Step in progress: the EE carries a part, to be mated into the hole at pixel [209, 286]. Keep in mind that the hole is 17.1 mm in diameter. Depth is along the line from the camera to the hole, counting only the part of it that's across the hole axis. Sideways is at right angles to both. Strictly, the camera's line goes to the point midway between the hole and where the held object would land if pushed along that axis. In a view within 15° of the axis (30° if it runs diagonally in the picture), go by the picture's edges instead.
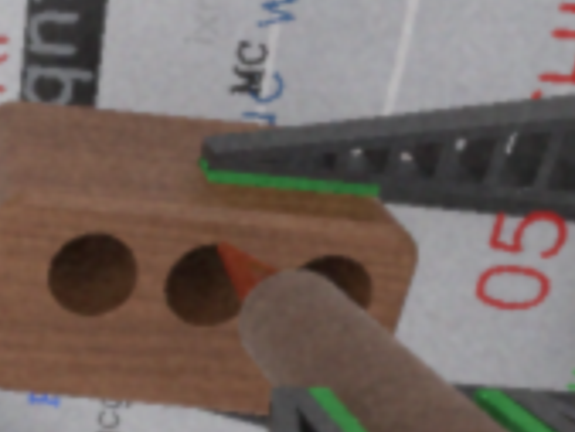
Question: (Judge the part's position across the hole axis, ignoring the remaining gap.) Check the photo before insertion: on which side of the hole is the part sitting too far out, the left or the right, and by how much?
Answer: The right, 5.3 mm

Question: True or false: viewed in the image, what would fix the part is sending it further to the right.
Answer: False

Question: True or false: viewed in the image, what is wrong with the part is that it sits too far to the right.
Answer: True

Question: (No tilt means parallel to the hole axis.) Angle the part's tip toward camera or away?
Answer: toward

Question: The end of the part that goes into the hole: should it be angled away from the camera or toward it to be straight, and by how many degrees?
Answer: Toward the camera, 11°

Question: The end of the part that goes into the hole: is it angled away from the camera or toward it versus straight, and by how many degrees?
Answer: Away from the camera, 11°

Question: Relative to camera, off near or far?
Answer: Near
